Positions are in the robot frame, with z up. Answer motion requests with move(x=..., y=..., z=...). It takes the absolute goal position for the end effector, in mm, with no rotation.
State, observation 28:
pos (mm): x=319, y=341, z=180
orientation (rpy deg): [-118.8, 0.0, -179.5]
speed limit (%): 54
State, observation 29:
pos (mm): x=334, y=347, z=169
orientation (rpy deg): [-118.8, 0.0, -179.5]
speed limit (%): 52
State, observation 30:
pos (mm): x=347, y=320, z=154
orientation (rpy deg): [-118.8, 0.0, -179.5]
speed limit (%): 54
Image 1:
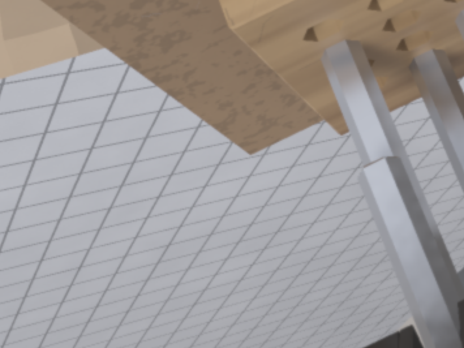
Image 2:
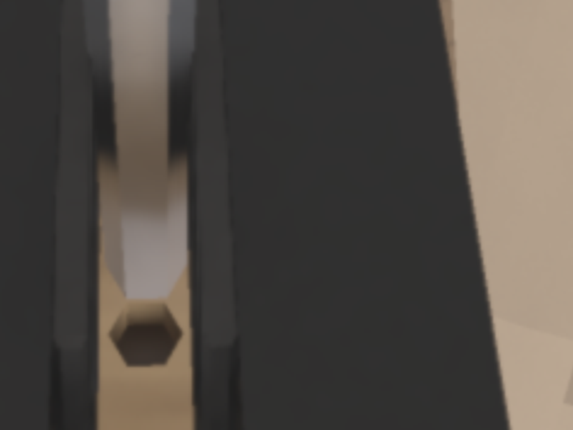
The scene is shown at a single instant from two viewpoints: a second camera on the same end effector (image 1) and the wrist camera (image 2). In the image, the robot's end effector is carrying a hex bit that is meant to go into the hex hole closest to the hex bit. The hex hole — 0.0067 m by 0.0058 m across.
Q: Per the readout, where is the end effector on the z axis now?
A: 154 mm

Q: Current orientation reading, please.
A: [-118.8, 0.0, -179.5]

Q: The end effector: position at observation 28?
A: x=319, y=341, z=180

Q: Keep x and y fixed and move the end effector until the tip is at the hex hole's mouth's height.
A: move(x=347, y=320, z=133)
